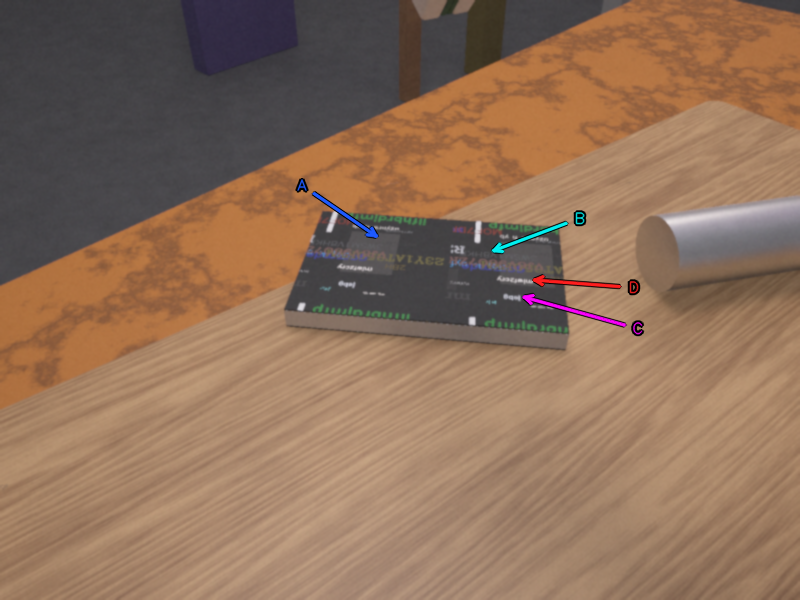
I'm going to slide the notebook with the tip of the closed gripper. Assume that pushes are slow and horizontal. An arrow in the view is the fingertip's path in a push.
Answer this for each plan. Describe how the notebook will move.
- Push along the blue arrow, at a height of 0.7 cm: It slides, and turns counterclockwise by about 5° (seen from above).
